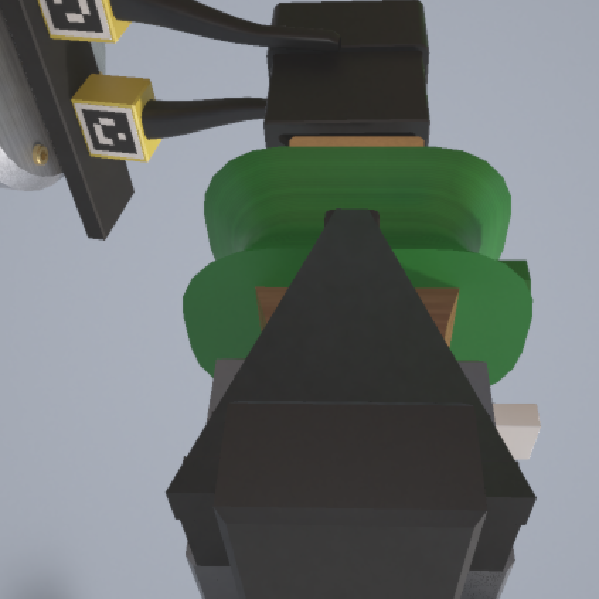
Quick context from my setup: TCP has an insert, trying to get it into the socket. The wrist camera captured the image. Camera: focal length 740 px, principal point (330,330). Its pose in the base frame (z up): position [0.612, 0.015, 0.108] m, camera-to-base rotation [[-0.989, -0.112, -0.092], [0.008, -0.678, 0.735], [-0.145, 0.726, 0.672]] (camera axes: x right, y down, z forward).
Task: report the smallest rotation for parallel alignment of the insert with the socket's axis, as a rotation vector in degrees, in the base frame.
[0, 0, 0]

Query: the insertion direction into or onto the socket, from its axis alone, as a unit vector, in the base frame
[0.00, 0.99, -0.12]

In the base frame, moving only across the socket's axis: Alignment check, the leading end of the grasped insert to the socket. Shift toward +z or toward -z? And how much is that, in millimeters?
3 mm +z

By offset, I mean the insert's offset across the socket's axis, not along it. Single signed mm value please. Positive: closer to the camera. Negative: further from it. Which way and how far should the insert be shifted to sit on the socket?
-2

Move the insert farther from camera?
Yes

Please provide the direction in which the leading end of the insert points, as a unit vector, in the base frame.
[0.00, 0.99, -0.12]

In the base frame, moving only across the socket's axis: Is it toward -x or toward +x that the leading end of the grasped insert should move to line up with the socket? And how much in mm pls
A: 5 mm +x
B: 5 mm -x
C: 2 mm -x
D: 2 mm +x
D

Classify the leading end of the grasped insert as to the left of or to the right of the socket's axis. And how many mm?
2 mm right

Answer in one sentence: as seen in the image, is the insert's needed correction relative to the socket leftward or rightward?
Its needed correction is leftward.

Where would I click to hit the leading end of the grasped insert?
(356,145)

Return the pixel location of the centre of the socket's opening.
(346,145)

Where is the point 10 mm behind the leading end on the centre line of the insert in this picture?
(356,176)

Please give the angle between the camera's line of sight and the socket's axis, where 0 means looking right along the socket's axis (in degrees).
35

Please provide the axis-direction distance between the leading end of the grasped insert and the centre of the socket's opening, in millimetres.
3

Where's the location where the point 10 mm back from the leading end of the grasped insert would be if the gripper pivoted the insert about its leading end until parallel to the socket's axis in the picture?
(356,176)

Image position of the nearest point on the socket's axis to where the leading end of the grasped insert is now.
(346,155)

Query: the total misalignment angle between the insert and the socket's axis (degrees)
0
